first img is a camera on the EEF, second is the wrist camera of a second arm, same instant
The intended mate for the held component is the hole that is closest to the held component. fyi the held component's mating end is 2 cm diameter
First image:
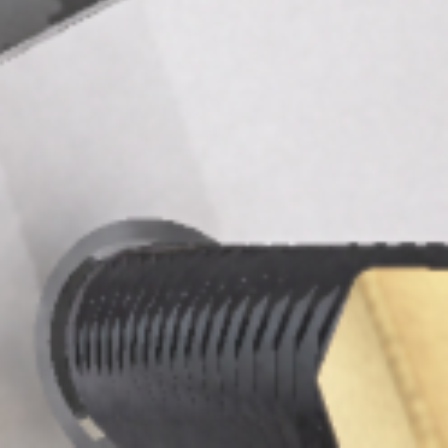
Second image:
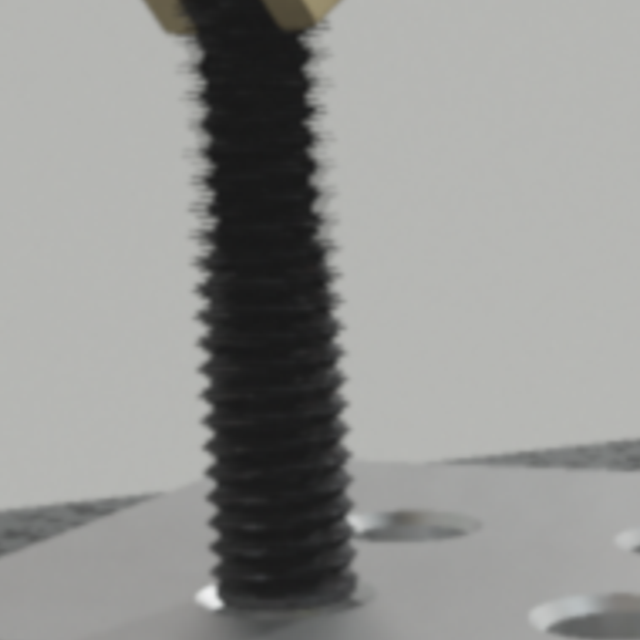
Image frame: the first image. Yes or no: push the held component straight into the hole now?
Yes. It's lined up and straight, so slide it straight in.
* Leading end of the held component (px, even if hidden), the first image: [163, 352]
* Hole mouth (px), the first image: [161, 353]
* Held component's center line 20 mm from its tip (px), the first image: [241, 368]
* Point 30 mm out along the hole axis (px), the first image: [286, 382]
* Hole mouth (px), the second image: [287, 595]
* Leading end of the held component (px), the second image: [286, 594]
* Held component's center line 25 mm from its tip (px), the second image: [275, 409]
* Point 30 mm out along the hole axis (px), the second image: [275, 373]
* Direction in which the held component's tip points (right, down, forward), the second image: [0.01, 0.96, 0.28]
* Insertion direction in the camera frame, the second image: [0.00, 0.96, 0.27]
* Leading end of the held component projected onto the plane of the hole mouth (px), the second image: [286, 595]
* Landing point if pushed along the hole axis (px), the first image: [162, 352]
